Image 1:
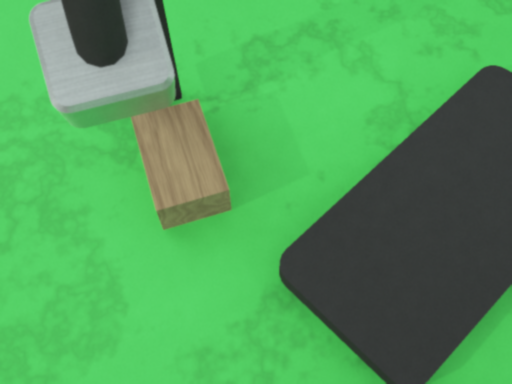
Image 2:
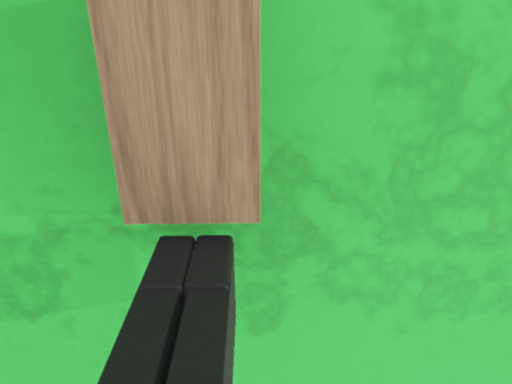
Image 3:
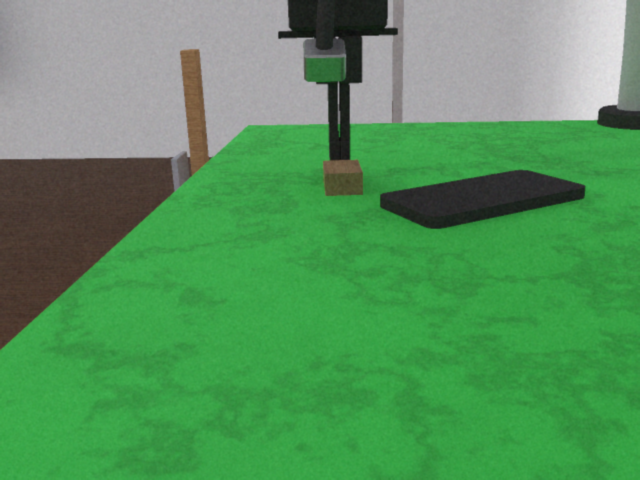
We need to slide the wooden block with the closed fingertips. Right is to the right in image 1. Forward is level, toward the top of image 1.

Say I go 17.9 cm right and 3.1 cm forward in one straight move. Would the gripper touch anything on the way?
No.
